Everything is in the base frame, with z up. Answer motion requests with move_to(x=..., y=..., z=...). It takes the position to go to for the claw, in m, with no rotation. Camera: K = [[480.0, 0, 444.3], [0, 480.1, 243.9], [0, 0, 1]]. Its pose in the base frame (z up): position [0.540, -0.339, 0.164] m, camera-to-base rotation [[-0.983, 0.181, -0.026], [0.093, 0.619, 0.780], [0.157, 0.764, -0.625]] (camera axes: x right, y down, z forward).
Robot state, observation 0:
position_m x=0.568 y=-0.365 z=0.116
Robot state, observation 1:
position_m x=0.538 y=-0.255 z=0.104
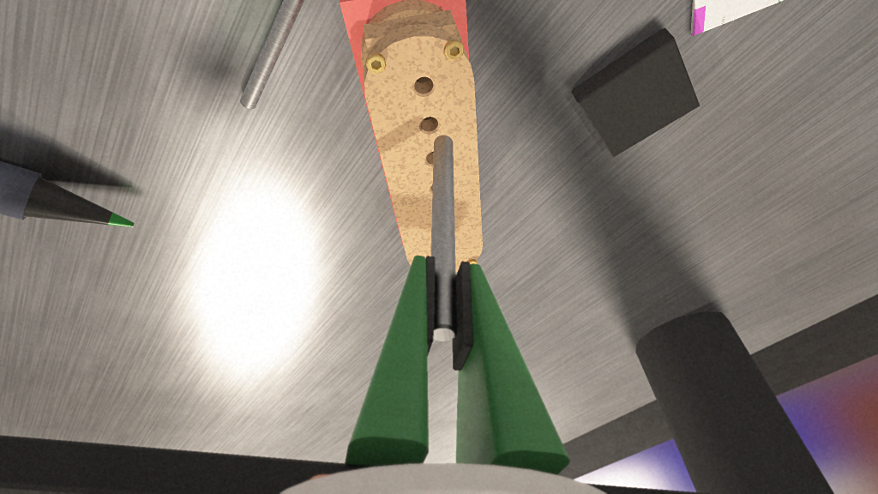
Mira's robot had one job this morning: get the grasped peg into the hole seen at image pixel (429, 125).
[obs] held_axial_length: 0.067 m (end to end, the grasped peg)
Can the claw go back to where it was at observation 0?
move_to(x=0.568, y=-0.365, z=0.116)
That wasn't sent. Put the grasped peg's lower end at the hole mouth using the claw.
move_to(x=0.540, y=-0.248, z=0.085)
